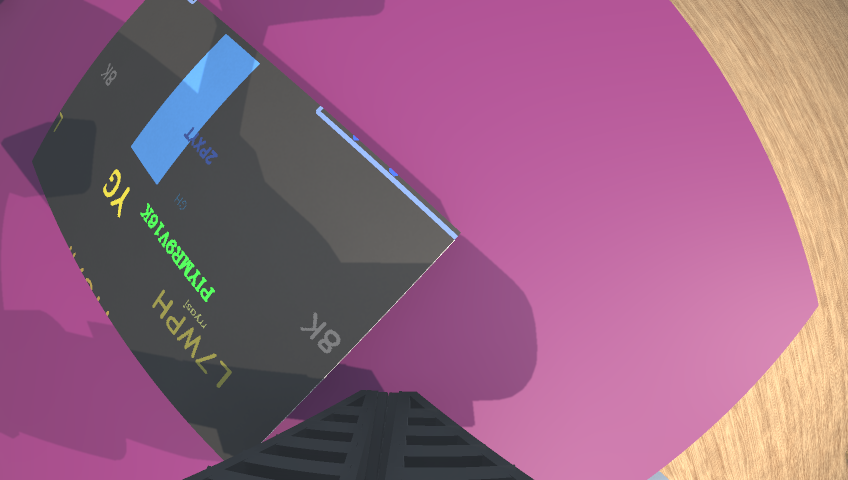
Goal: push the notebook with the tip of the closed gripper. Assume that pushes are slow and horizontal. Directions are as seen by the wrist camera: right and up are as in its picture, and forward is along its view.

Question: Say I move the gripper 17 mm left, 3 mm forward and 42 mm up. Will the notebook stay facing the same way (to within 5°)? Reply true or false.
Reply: false

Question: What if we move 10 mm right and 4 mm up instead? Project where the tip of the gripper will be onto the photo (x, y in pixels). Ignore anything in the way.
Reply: (432, 398)

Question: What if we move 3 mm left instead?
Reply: (379, 410)

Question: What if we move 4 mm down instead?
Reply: (390, 425)

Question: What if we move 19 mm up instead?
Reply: (388, 338)

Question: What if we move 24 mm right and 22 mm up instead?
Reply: (490, 325)
